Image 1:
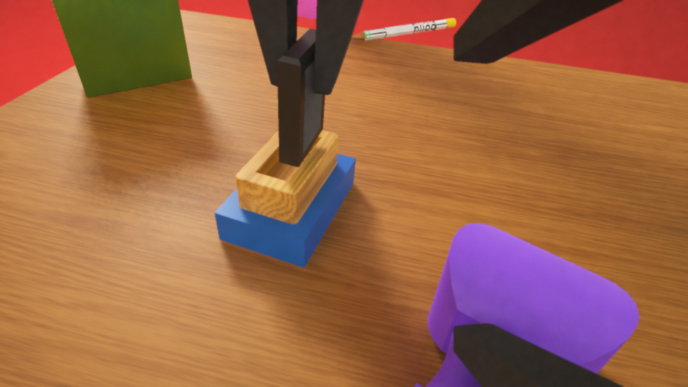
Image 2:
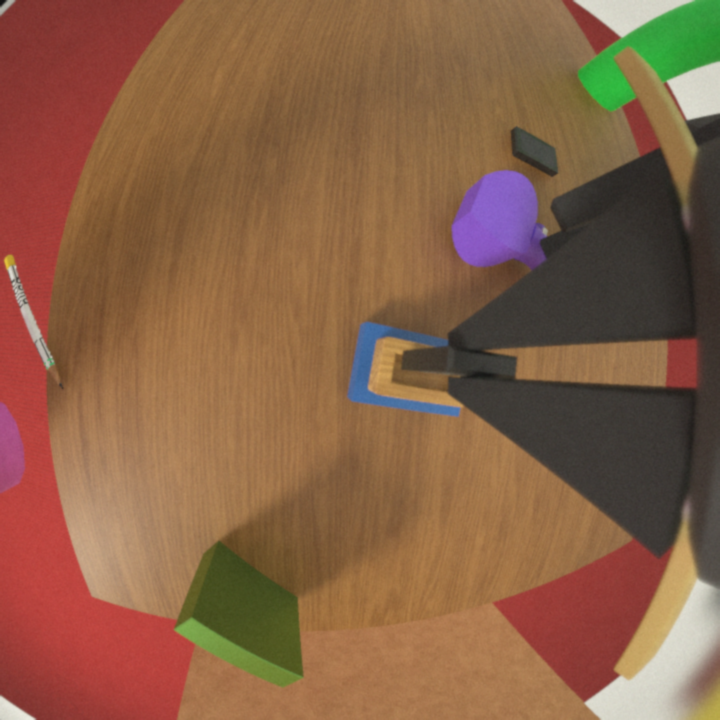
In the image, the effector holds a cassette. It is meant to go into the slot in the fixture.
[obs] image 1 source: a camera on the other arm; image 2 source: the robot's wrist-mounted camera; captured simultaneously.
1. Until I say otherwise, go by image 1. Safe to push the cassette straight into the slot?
No. Swing the cassette's back end 2° farther from the camera, pivoting on its tip. Turn it 4° clockwise, as seen from its back end. Move the cassette 5.0 mm left. Then guide it straight in.
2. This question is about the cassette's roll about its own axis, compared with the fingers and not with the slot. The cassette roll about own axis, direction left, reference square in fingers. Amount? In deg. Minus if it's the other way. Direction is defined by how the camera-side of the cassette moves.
6
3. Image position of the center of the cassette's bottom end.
(302, 147)
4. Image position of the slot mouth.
(290, 153)
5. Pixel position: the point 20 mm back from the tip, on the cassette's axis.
(303, 107)
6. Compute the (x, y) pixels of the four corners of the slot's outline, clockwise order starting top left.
(293, 130), (320, 137), (287, 180), (257, 171)
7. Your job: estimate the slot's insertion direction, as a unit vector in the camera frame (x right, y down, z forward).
[-0.06, 0.76, 0.64]
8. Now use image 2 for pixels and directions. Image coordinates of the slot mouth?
(427, 373)
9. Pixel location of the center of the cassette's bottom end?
(430, 363)
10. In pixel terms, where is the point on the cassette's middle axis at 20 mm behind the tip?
(450, 363)
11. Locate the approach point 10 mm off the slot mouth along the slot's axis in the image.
(436, 375)
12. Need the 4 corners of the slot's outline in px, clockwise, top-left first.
(396, 353), (460, 366), (455, 392), (391, 382)
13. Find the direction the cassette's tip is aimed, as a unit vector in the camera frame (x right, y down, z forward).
[-0.24, 0.00, 0.97]
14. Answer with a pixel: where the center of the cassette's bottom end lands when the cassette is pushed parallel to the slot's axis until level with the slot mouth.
(427, 363)
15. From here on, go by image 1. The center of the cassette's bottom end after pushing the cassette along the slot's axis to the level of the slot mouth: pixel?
(302, 154)
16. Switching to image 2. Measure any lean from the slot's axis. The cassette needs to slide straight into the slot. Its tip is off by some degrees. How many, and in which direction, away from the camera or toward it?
2 degrees, toward the camera.
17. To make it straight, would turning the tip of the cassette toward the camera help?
No
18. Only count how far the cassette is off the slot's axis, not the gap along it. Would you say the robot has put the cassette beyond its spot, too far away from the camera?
No
